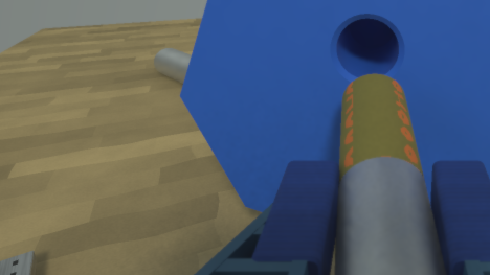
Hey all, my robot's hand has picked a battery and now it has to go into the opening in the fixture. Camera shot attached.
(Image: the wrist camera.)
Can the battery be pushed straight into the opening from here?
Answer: Not yet. Tilt the battery's tail end 6° left and 10° toward the camera, pivoting on its tip. Shift the battery 3.7 mm left and 11.4 mm toward the camera. Then push it straight in.
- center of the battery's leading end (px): (373, 101)
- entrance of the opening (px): (367, 50)
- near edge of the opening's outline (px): (371, 19)
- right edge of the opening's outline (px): (398, 54)
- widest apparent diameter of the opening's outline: 63 px
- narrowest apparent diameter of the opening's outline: 61 px
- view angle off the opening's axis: 14°
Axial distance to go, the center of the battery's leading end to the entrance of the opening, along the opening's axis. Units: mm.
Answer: Hard to tell when looking along the axis: about 10 to 23 mm. A side view would settle it.
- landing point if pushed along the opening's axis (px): (375, 86)
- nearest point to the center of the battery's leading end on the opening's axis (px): (365, 61)
